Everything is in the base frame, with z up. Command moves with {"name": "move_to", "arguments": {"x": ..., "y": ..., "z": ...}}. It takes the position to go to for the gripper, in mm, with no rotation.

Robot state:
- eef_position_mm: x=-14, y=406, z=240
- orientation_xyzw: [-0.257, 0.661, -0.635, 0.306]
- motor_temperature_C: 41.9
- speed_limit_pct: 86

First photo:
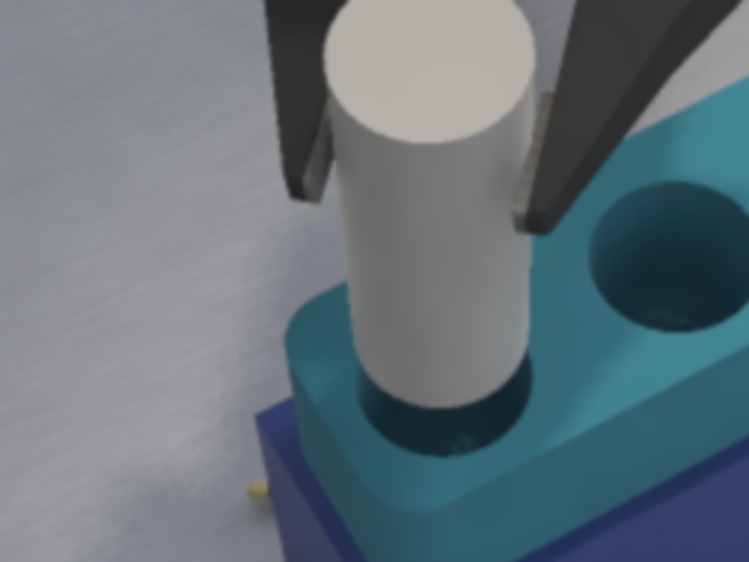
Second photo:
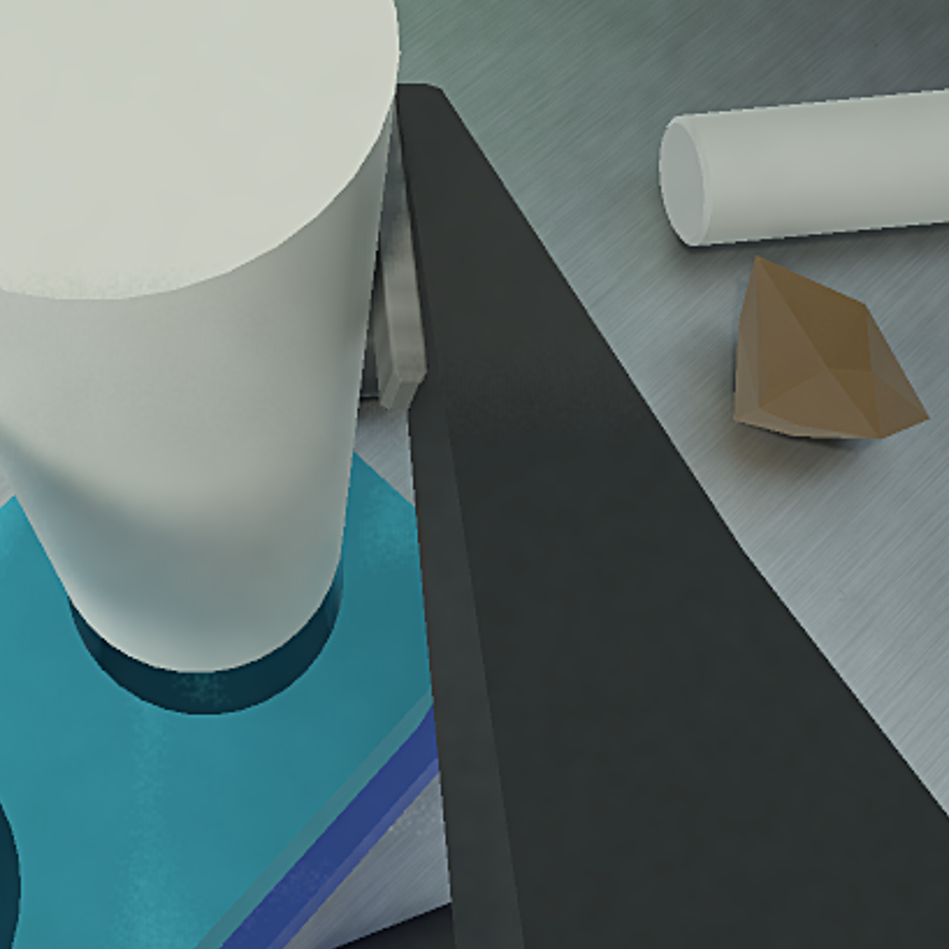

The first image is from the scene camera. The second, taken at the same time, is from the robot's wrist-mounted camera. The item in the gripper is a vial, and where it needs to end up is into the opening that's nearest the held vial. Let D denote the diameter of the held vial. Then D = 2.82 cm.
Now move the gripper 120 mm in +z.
{"name": "move_to", "arguments": {"x": -14, "y": 406, "z": 360}}
